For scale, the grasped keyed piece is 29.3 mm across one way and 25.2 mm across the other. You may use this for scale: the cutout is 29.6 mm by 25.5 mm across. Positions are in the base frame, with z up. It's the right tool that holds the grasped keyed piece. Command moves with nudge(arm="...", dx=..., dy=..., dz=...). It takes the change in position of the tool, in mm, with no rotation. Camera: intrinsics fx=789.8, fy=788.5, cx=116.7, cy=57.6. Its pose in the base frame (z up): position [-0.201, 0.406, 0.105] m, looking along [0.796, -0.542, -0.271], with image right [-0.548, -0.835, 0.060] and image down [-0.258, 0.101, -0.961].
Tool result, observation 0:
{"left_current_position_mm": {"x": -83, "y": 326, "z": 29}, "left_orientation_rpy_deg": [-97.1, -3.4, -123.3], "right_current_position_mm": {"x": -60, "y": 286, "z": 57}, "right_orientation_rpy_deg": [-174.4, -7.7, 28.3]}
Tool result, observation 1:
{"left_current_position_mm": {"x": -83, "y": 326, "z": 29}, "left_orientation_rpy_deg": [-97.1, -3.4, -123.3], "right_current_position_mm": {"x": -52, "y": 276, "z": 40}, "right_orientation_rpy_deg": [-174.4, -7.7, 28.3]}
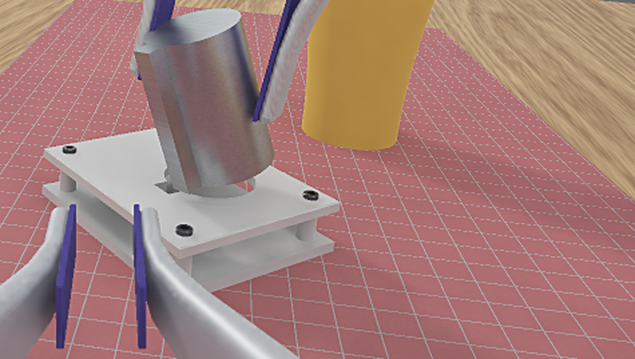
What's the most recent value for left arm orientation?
[-97.1, -3.4, -123.3]

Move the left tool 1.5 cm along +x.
nudge(arm="left", dx=15, dy=0, dz=0)

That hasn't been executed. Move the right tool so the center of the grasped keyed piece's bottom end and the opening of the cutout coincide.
nudge(arm="right", dx=7, dy=0, dz=-7)
